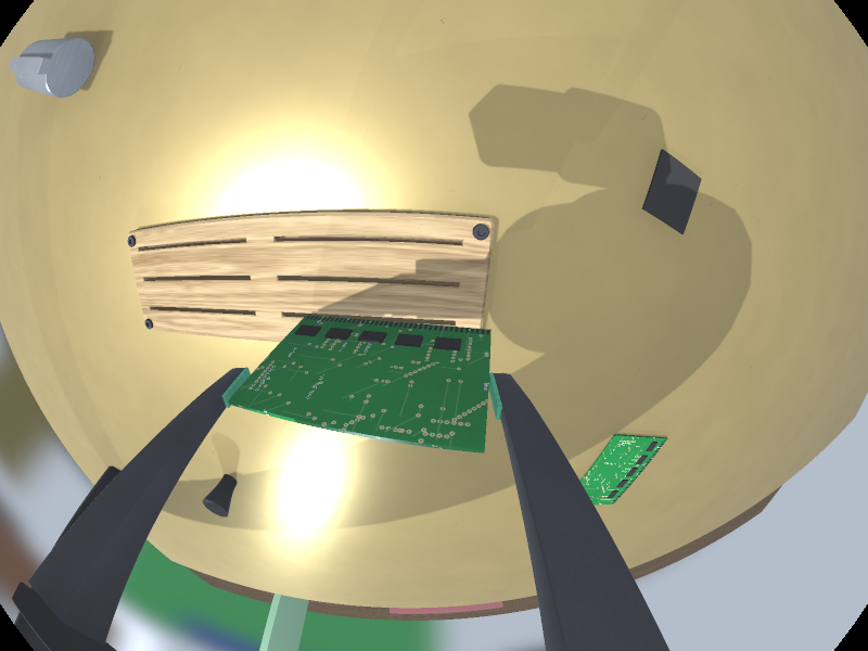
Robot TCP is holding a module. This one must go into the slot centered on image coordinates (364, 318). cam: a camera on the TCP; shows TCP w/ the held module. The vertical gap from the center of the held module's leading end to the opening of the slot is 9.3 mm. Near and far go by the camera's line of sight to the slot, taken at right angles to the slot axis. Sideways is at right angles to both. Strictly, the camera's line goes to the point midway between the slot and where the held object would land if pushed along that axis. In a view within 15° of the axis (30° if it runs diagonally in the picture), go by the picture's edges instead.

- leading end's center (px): (391, 323)
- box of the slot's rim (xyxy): [284, 312, 453, 325]
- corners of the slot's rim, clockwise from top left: (284, 312), (453, 321), (452, 325), (284, 316)
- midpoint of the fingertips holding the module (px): (359, 377)
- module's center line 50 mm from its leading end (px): (344, 411)
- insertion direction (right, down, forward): [0.00, -0.42, 0.91]
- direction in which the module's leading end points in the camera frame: [0.17, -0.51, 0.85]
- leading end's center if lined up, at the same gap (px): (360, 328)
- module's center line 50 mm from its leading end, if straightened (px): (370, 400)
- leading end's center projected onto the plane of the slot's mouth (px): (394, 314)

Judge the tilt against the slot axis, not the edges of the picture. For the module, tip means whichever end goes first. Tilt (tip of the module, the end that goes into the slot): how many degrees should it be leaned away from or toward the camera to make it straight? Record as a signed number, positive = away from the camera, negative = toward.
9°

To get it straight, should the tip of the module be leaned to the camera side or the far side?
Lean it 9° to the far side.

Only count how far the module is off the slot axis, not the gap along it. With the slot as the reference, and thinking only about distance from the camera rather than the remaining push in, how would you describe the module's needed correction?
Further from the camera

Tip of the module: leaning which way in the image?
Right

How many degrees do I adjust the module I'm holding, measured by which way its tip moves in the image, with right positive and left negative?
-7°

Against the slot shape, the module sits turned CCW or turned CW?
CCW

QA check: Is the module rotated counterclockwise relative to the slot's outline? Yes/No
Yes
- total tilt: 11°
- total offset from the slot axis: 13.6 mm
